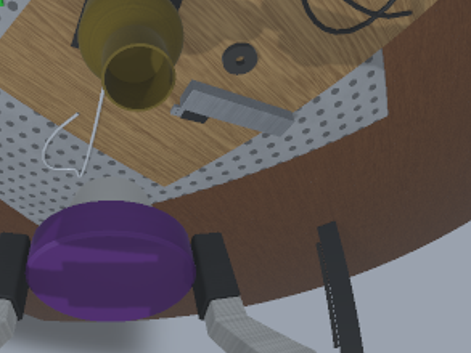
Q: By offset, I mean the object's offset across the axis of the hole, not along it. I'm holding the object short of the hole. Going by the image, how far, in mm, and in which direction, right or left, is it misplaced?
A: 15.4 mm, left

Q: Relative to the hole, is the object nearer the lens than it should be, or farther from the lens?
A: Farther

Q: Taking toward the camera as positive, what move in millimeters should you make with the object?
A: 15.0 mm

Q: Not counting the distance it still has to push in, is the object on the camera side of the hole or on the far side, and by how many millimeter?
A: On the far side, 15.0 mm.
